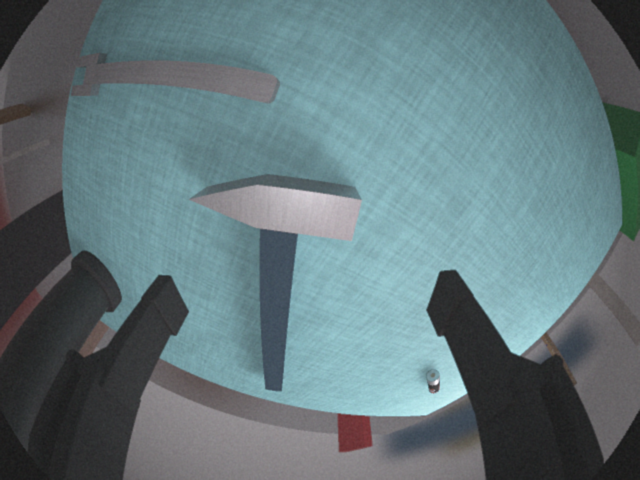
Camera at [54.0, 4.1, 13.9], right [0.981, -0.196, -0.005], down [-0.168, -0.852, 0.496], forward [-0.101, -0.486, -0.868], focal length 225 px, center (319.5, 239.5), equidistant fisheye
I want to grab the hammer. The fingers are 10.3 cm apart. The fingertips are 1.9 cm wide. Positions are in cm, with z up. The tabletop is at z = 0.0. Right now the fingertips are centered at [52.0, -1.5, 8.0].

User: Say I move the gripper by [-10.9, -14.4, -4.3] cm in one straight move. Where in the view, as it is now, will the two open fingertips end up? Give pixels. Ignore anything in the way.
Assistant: [198, 366] and [286, 377]

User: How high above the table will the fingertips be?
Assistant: 3.7 cm

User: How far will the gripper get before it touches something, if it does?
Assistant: All the way
